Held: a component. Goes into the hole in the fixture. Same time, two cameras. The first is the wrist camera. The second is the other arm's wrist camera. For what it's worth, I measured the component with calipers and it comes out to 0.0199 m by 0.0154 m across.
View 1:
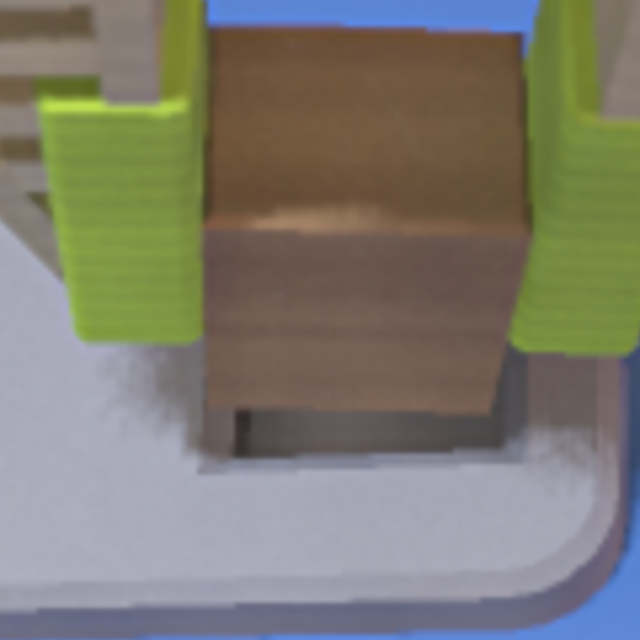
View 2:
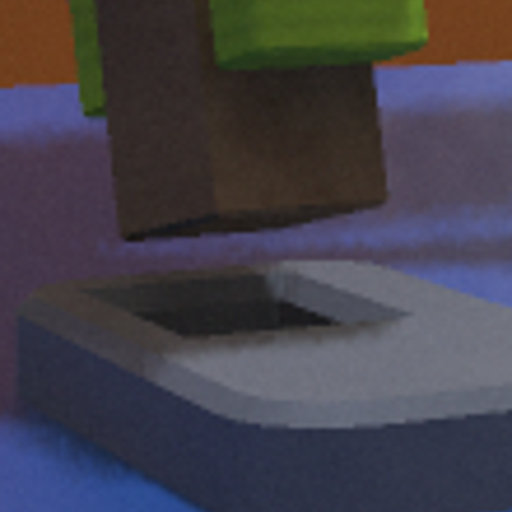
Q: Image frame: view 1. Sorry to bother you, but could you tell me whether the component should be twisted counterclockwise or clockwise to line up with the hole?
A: Clockwise

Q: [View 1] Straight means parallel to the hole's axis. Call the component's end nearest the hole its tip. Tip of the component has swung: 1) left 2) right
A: 1

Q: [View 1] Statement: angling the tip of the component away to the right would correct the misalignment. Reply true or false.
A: true

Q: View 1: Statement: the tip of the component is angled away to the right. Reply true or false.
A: false

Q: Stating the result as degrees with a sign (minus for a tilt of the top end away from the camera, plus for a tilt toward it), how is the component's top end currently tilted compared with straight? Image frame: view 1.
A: +5°

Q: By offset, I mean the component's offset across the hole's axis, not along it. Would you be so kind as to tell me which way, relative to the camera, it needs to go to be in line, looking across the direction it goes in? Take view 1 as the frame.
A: Away from the camera

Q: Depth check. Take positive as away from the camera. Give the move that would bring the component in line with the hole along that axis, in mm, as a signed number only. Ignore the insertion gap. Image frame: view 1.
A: +1

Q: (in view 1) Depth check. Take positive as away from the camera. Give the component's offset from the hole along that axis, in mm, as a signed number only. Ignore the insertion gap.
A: -1
